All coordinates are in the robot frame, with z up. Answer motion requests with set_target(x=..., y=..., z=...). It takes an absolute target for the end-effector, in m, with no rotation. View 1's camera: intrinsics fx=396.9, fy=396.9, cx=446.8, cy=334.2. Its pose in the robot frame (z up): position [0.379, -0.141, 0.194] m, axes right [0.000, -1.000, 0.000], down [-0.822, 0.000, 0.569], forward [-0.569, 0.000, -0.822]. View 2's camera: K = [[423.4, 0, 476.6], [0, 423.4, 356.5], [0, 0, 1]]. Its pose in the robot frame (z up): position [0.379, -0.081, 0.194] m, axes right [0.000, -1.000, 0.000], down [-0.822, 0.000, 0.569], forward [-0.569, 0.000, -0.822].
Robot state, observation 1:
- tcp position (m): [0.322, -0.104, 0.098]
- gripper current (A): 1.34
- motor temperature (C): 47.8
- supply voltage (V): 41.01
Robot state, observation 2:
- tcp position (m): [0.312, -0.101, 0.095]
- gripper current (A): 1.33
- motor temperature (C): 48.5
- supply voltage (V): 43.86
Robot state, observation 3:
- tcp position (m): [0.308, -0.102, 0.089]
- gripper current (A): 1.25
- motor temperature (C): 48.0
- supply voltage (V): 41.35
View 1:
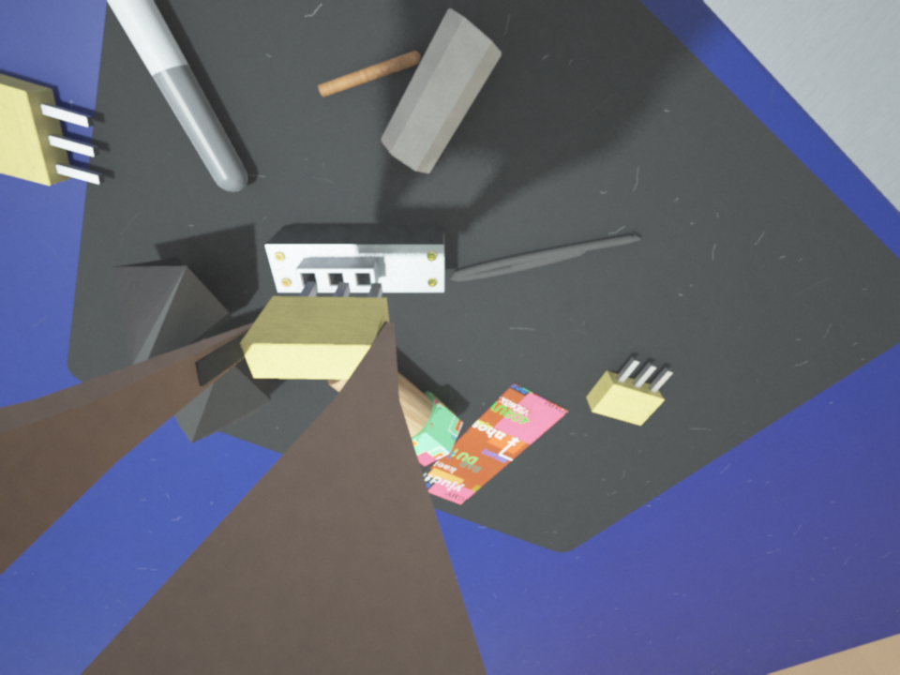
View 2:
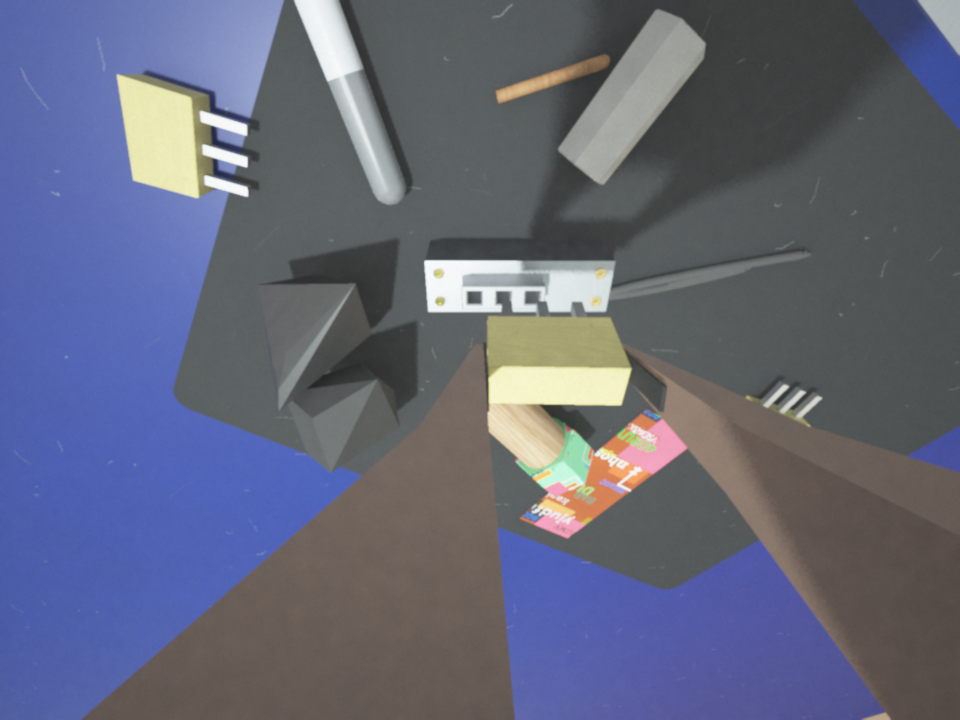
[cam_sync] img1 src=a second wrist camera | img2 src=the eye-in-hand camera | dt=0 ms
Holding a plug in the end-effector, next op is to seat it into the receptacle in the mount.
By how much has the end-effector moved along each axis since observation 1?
[-0.014, 0.002, -0.009]
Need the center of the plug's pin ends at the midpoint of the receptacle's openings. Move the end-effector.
set_target(x=0.297, y=-0.091, z=0.062)
